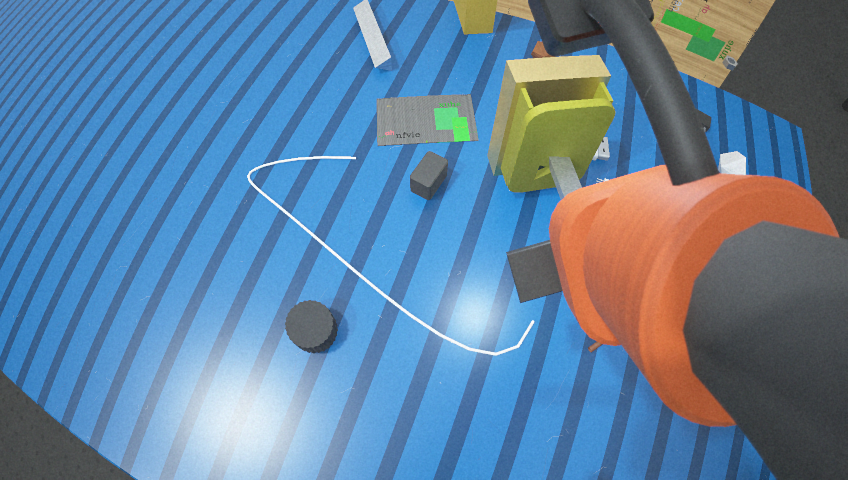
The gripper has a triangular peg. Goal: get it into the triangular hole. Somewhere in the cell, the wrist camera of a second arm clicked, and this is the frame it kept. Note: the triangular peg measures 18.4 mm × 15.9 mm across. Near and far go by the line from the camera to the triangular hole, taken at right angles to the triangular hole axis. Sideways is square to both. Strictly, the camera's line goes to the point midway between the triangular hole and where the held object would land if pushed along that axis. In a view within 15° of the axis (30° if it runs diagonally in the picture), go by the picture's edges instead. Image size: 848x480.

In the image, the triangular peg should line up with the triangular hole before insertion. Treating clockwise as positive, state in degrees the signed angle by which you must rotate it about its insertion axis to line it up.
+16°

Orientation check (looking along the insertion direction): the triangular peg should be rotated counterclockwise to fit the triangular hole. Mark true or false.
False

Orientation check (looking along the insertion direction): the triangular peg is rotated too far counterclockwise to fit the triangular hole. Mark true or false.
True

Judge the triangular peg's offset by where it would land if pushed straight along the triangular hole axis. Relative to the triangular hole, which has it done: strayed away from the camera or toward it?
toward

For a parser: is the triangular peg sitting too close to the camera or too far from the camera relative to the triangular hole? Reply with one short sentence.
It is too close to the camera.

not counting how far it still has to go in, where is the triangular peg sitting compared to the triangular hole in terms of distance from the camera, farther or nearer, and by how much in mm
nearer, 9.0 mm

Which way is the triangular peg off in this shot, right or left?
It's off to the right.

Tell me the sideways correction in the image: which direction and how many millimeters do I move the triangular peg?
Left, 11.3 mm
